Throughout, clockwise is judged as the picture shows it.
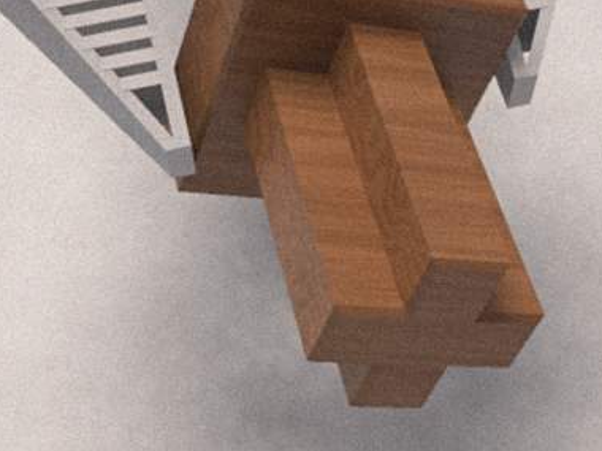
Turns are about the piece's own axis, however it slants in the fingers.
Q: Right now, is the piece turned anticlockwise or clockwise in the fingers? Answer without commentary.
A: Clockwise
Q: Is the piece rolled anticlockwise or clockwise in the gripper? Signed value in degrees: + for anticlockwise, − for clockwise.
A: -23
